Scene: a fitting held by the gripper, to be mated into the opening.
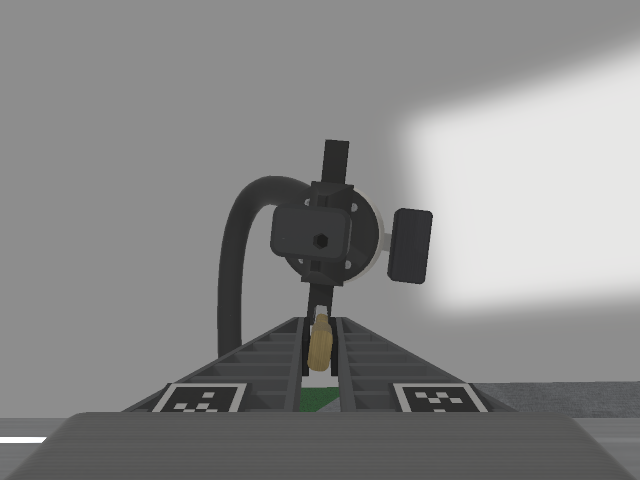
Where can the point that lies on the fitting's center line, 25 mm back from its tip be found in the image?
[320, 324]
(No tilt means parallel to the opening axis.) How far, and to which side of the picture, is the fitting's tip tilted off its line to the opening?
5.2° to the left
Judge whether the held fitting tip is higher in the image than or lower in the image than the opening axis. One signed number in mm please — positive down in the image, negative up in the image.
28.1
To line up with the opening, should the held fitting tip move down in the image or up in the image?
Up
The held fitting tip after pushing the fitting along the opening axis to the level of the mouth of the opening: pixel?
[320, 311]
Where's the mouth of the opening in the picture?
[320, 241]
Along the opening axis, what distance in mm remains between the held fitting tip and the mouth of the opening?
Can't tell exactly when looking along the axis: probably 0 to 4 mm. A look from the side would settle it.
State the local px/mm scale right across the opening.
2.5
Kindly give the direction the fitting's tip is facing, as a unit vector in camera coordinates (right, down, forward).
[0.00, 0.00, 1.00]
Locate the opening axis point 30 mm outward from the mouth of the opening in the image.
[312, 242]
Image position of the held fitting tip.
[320, 311]
